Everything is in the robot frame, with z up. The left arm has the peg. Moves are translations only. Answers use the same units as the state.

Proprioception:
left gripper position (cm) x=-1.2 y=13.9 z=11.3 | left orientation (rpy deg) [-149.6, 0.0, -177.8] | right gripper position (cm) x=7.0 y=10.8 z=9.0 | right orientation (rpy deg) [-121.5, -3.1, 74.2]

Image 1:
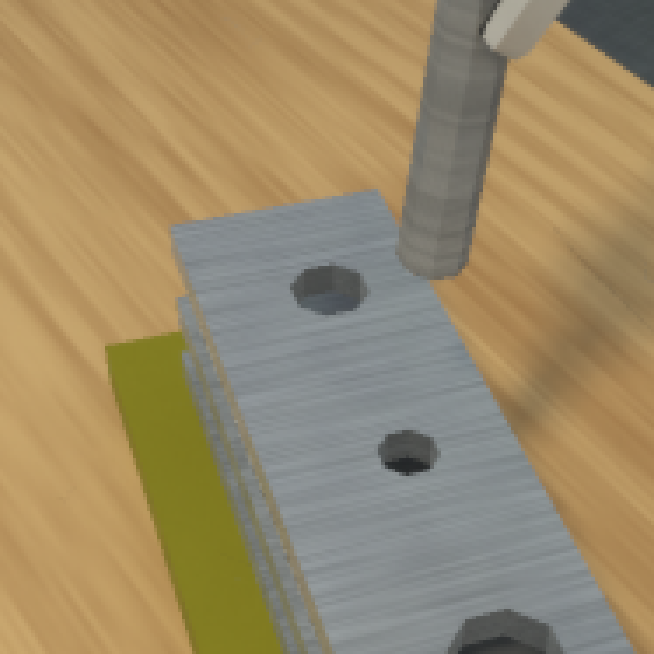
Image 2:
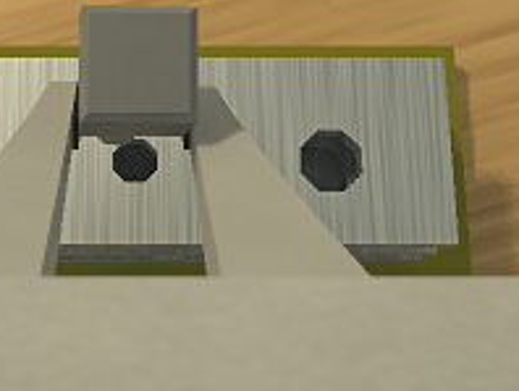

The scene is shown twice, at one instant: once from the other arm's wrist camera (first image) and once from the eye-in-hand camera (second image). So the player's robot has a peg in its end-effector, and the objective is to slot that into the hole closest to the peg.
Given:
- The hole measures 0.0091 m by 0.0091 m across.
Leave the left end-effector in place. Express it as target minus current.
x=0.0 y=0.0 z=0.0
